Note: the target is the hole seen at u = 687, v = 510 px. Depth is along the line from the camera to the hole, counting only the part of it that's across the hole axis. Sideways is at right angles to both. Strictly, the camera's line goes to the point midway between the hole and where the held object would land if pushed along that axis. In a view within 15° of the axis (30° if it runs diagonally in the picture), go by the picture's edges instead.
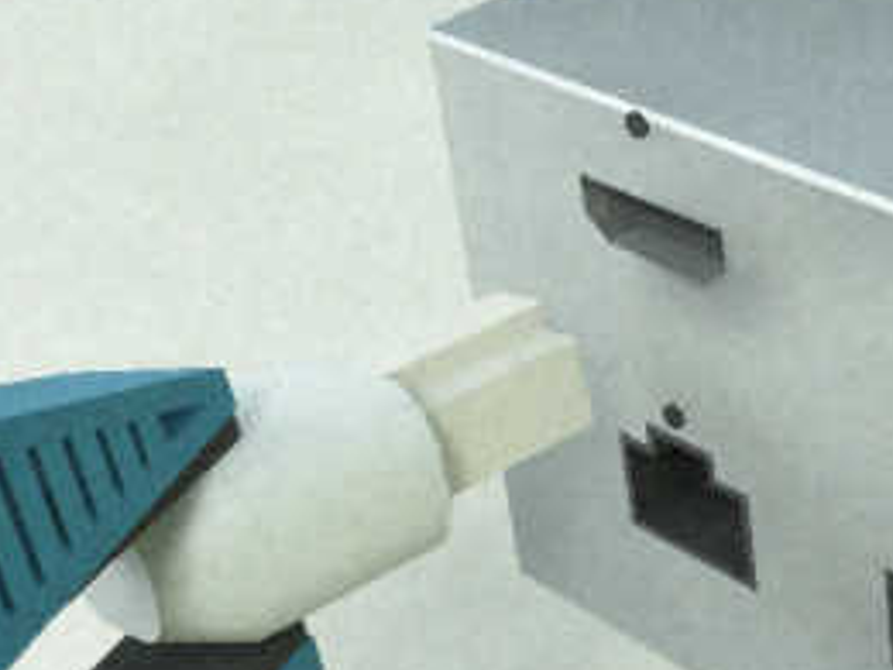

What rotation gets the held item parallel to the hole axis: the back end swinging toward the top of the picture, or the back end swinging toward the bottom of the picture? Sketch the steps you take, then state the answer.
Tip at (535, 365)
30 mm back along its center line: (189, 535)
If it were straight, that would be at (194, 563)
The difference has a component of 25.7 px toward the top of the picture
At about 15.25 px/mm, that's 25.7 / 15.25 = 1.7 mm
Its back end leans asin(1.7 / 30) = 3° that way, so its tip points toward the bottom of the picture
Answer: down
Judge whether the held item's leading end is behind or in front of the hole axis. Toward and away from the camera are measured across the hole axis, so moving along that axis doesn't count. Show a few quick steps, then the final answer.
Tip at (535, 365), hole at (687, 510)
Gap along the axis ≈ 8.0 mm
Pushed straight in, it lands at (617, 318)
Its miss has a component of 40.6 px toward the viewer
Scale that way ≈ 7.07 px/mm
Offset = 40.6 / 7.07 = 5.7 mm
Answer: in front
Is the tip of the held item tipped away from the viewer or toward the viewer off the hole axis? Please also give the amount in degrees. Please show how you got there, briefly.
If it were straight, the held item would be seen about 60° from end-on
It's seen about 57° from end-on
Its back end leans 60 - 57 = 3° toward the viewer, so its tip points away from the viewer
Answer: away, 3°
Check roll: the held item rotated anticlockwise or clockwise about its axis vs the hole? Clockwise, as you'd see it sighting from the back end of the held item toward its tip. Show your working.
Across its tip, its midline runs from (524, 309) to (547, 421)
Matched to the hole, that would run from (531, 312) to (540, 418)
So it's rolled about 10° anticlockwise
Answer: anticlockwise
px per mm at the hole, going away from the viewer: 6.9
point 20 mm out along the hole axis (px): (486, 640)
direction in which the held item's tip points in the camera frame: [0.75, -0.35, 0.56]
